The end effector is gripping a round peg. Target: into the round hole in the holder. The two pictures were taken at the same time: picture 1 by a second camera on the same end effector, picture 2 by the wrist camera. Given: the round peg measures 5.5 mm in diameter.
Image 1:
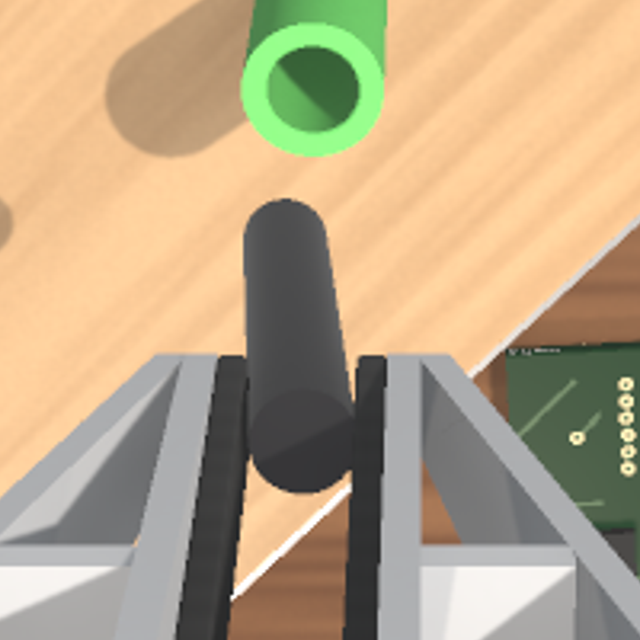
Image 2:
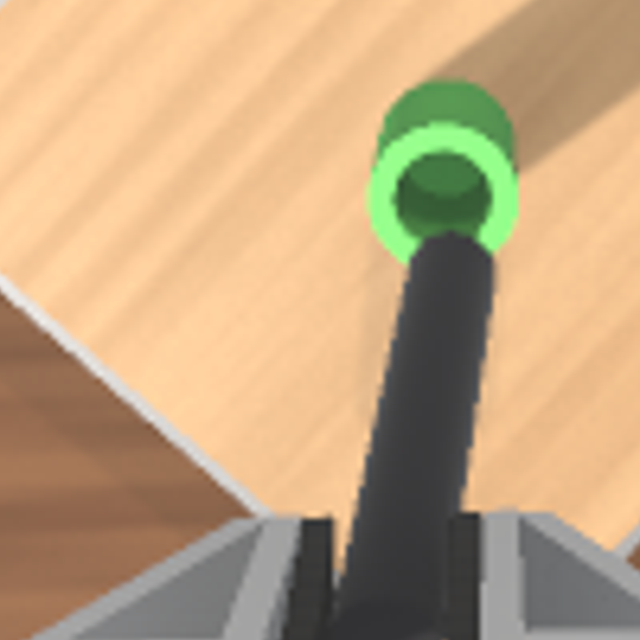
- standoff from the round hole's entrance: 26 mm
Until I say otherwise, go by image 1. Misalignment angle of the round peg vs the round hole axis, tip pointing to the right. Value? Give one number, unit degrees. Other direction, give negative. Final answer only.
-2.6
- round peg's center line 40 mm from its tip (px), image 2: (392, 598)
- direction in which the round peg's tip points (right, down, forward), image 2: [0.05, -0.31, 0.95]
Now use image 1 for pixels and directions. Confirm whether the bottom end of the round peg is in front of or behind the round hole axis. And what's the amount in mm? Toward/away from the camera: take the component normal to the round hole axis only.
behind, 1 mm
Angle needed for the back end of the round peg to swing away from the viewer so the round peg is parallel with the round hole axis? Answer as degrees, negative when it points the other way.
11.4
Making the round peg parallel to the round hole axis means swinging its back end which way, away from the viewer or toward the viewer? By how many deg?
away, 11.4°
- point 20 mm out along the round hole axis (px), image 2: (439, 259)
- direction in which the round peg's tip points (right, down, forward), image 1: [-0.07, -0.22, 0.97]
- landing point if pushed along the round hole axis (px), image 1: (300, 95)
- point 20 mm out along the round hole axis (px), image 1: (302, 197)
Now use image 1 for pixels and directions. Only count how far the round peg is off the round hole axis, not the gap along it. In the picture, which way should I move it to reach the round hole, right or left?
right
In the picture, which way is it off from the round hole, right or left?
left
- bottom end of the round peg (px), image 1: (285, 239)
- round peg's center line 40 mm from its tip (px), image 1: (300, 413)
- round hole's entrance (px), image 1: (312, 90)
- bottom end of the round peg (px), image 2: (452, 272)
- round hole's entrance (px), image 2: (443, 199)
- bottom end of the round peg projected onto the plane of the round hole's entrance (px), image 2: (456, 193)
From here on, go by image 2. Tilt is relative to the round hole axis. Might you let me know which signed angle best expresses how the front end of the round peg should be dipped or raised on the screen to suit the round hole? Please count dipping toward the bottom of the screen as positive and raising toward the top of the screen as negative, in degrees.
+11.1°
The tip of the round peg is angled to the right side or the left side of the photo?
It is angled to the right side.
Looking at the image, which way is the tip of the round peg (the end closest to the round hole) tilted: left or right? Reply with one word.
right
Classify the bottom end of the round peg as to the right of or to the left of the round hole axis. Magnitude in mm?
right, 1 mm
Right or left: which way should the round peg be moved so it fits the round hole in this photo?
left
